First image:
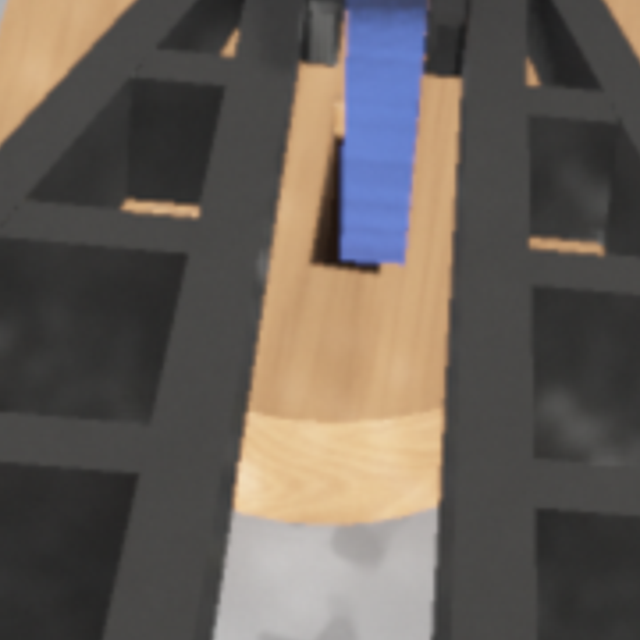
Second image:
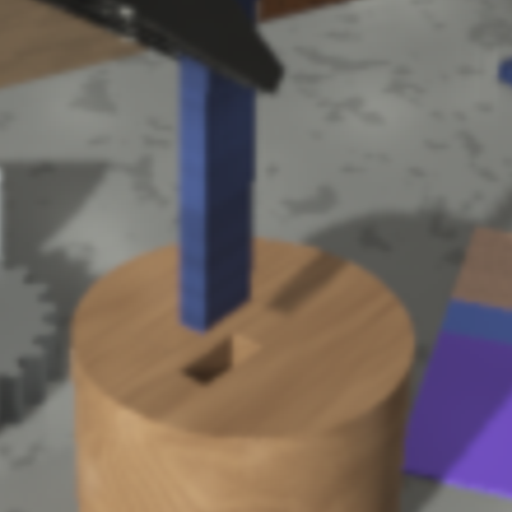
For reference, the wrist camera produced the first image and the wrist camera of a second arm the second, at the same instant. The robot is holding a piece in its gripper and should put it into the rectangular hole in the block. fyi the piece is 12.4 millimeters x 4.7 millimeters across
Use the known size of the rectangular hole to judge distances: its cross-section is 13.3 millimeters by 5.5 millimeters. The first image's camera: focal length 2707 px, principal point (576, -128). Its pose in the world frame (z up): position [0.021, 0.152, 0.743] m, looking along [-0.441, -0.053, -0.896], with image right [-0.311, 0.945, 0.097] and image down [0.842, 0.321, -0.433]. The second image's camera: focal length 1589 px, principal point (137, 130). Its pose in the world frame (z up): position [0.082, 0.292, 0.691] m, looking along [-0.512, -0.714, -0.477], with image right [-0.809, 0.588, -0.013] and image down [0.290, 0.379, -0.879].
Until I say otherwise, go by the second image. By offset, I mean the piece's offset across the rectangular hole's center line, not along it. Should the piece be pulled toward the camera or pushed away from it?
pushed

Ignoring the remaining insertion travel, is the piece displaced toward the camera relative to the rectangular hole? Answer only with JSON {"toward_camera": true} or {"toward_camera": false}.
{"toward_camera": true}

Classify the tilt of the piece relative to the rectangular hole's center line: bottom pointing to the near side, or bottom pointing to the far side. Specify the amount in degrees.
near side, 1°

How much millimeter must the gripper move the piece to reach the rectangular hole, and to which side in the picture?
0.6 mm to the right

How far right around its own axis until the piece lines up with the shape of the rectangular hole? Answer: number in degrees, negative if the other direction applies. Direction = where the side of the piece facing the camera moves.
-3

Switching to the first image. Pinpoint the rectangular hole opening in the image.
(357, 188)

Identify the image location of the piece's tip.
(381, 183)

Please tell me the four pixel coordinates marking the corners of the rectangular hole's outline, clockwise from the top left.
(336, 106), (403, 116), (379, 272), (309, 262)

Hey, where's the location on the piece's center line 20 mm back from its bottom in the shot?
(386, 81)

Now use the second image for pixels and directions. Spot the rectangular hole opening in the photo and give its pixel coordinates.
(219, 359)

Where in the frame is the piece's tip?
(215, 311)

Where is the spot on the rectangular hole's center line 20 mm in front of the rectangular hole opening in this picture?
(220, 254)

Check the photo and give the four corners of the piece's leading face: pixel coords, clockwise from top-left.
(179, 323), (227, 289), (251, 299), (203, 334)

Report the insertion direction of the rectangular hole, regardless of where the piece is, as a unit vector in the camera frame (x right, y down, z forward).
[0.01, 0.88, 0.48]

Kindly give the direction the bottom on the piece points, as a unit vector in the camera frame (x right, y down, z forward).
[0.01, 0.89, 0.45]

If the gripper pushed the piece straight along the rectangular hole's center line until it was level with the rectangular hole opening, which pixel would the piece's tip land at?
(215, 374)

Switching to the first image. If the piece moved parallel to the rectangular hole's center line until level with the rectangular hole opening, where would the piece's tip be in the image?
(376, 233)
